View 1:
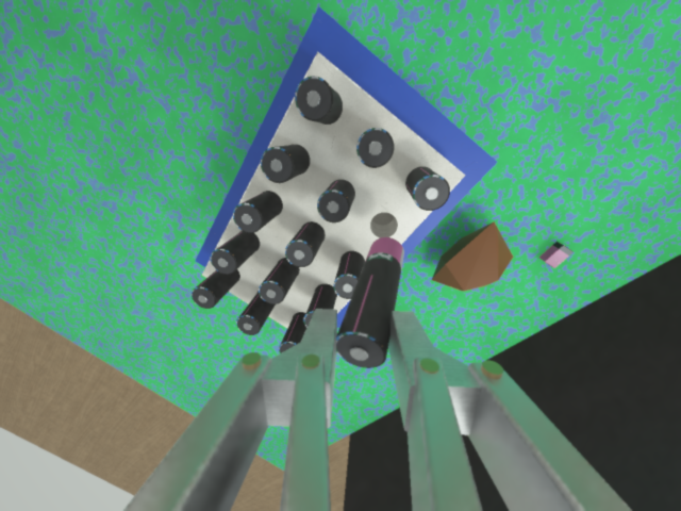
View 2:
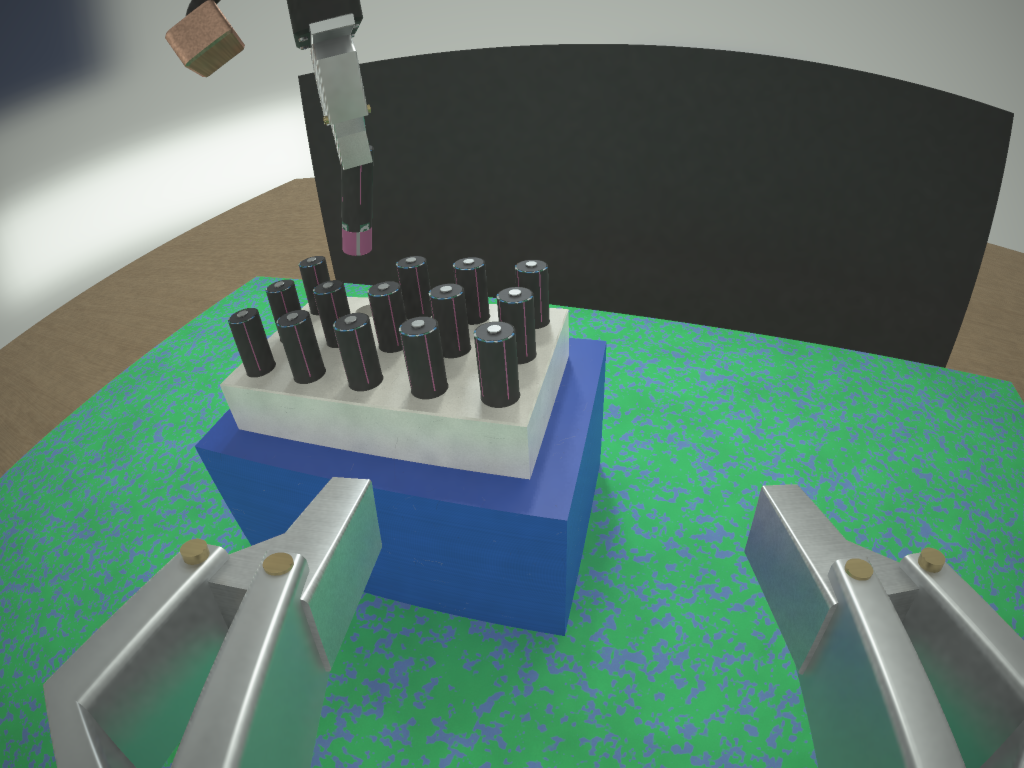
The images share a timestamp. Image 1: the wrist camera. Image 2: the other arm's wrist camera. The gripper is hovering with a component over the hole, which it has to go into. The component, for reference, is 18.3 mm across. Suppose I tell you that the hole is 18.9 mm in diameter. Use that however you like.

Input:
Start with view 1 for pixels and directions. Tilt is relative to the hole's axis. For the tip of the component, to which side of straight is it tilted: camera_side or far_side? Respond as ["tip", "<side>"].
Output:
["tip", "camera_side"]
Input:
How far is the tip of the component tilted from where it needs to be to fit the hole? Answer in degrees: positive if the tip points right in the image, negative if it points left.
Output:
+10.6°
